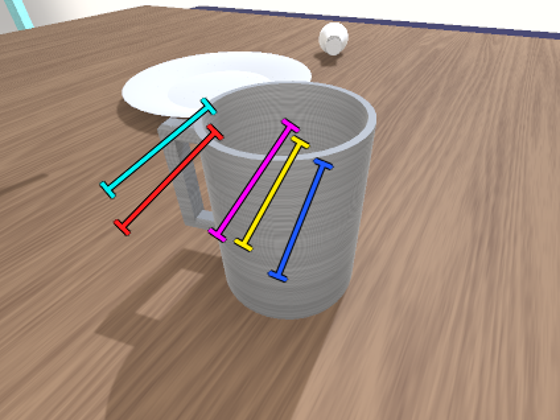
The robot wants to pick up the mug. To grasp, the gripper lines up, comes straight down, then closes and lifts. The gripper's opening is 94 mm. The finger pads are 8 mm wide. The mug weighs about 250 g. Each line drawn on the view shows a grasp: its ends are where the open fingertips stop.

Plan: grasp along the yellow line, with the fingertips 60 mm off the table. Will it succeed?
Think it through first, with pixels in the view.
Open fingertips: (243, 244) and (300, 142)
Way in: clear.
The fingers overlap it by 44 mm from their tips.
Width at the pads: 79 mm
Once gripped, the pads press on it head-on.
Weight: about 250 g
Center of mass: (276, 207), 2 mm horizontally from the middle of where it's gripped
The pads can hold that.
Answer: Yes.
